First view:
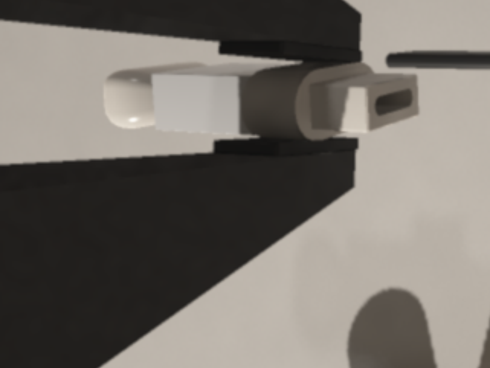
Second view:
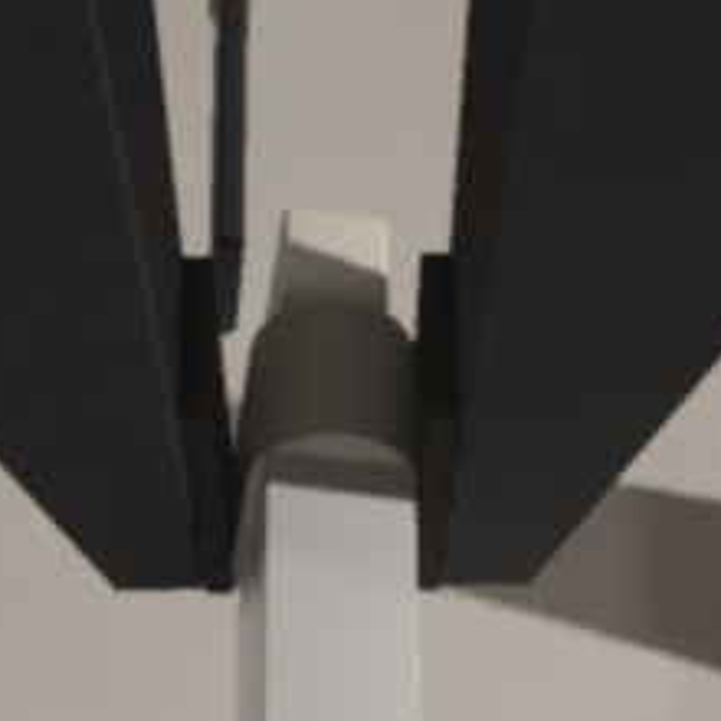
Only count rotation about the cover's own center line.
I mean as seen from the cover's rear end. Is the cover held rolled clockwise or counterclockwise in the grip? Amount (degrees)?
clockwise, 9°
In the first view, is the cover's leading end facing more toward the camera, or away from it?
toward
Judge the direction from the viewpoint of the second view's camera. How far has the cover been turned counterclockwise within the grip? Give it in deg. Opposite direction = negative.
-9
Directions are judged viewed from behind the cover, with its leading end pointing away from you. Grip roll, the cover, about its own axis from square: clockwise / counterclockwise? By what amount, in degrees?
clockwise, 9°
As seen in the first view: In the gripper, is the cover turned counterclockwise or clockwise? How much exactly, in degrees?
counterclockwise, 9°
